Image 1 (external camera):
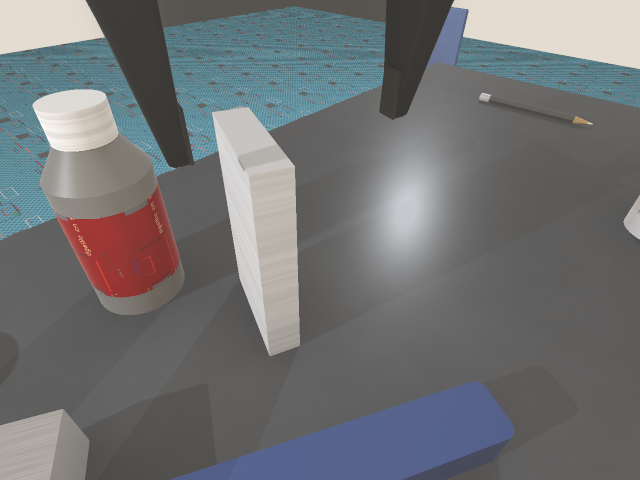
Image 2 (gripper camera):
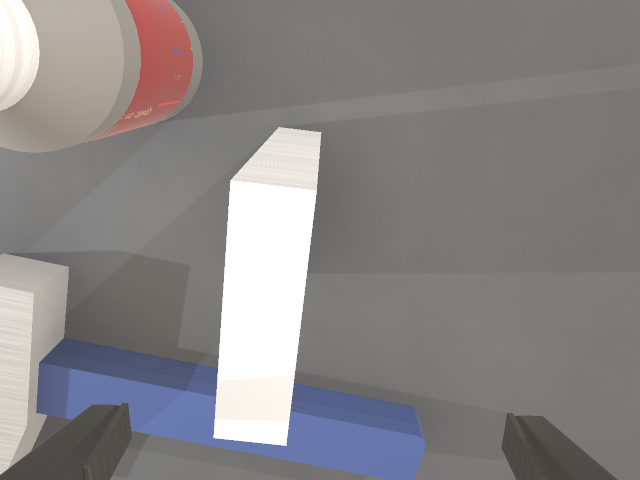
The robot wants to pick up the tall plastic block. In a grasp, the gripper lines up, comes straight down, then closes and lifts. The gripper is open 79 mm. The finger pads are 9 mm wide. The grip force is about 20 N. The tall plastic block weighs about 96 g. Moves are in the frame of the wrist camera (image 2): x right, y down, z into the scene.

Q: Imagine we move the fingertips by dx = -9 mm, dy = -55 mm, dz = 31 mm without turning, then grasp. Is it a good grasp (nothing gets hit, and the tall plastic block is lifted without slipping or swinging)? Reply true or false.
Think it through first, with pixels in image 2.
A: Open fingertips: [141, 177] and [429, 184]
Their height above the table: 65 mm
Way in: clear.
The fingers overlap it by 41 mm from their tips.
Width at the pads: 17 mm
Once gripped, the pads press on it about 5° from head-on.
Weight: about 96 g
Center of mass: [281, 244], 23 mm horizontally from the middle of where it's gripped
The pads can hold that.
Answer: true

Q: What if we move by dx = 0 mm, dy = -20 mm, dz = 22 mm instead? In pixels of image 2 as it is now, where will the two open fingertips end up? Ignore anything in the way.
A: [163, 309] and [472, 317]
